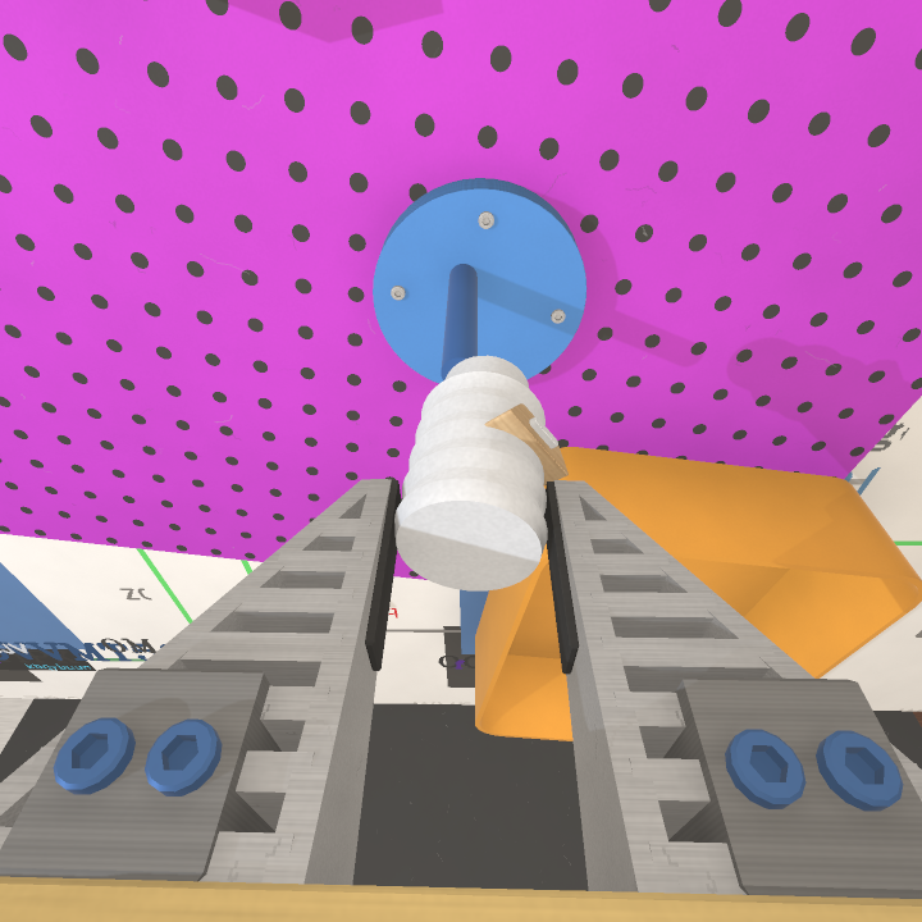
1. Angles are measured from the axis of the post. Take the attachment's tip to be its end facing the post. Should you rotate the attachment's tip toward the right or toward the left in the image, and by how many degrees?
Toward the left, 5°

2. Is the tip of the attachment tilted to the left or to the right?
The tip is tilted to the right.

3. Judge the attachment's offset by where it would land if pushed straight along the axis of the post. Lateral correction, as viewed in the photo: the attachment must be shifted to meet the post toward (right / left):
Left

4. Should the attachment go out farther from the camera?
Yes

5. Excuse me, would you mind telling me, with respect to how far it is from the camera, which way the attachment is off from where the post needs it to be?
Too near the camera

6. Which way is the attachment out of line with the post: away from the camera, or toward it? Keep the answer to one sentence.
It is out of line toward the camera.
